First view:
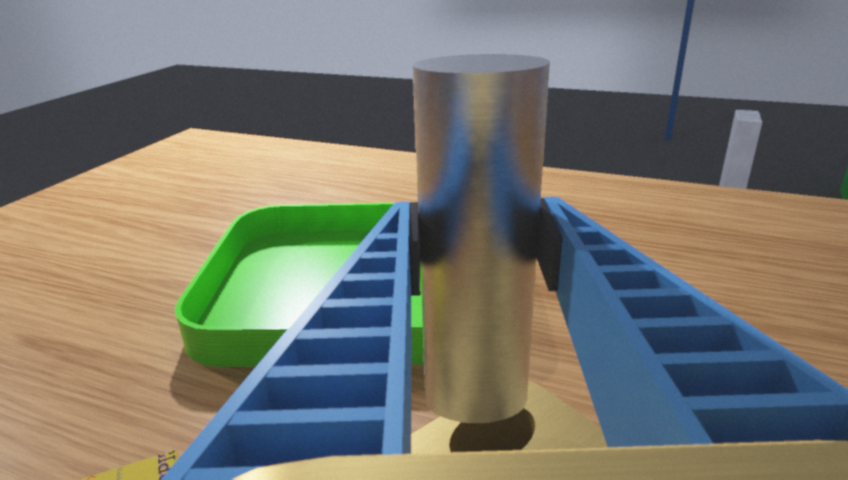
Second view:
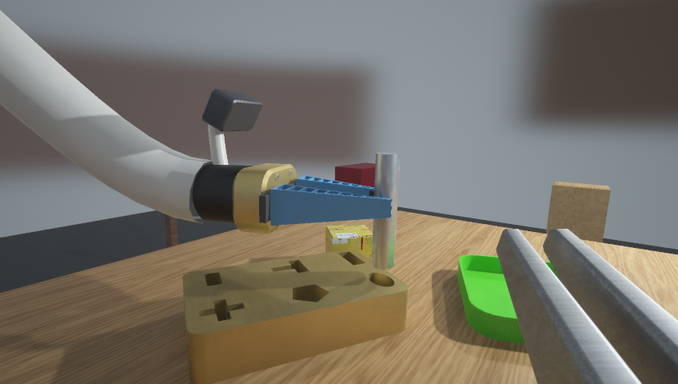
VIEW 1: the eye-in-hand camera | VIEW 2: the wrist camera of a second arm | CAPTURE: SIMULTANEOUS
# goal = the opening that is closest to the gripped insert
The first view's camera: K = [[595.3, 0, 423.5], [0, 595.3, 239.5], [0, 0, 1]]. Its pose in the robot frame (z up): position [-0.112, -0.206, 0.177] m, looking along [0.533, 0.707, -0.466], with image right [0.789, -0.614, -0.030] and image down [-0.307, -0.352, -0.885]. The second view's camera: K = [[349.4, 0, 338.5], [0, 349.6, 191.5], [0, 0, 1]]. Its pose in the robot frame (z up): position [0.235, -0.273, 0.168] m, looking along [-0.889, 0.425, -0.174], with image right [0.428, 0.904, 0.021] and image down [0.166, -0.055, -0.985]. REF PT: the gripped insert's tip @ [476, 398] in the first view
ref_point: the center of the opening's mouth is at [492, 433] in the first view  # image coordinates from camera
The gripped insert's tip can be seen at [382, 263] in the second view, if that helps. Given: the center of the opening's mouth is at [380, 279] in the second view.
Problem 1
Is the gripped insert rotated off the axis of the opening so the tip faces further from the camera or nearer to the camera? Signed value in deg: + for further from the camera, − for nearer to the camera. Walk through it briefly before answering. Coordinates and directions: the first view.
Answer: If it were straight, the gripped insert would be seen about 47° from end-on
It's seen about 47° from end-on
Its back end leans 47 - 47 = 0°
So: 0
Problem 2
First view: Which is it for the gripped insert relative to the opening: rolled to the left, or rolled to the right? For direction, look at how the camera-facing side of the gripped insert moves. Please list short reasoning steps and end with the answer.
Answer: Across its tip, its midline runs from [425, 399] to [526, 396]
Matched to the opening, that would run from [437, 421] to [511, 376]
So it's rolled about 37° to the left
So: left
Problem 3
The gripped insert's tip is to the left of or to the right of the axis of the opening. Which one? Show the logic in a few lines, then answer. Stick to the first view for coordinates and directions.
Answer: Tip at [476, 398], opening at [492, 433]
Gap along the axis ≈ 13.7 mm
Pushed straight in, it lands at [475, 431]
Its miss has a component of 17.4 px to the left
Scale that way ≈ 3.22 px/mm
Offset = 17.4 / 3.22 = 5.4 mm
So: left
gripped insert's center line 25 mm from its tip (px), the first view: [477, 330]
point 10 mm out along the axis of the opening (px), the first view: [493, 409]
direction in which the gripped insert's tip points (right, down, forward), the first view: [0.03, 0.88, 0.47]
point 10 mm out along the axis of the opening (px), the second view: [381, 268]
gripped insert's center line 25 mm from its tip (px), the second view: [384, 236]
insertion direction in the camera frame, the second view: [-0.02, 0.98, 0.17]
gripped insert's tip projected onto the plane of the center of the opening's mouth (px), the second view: [382, 277]
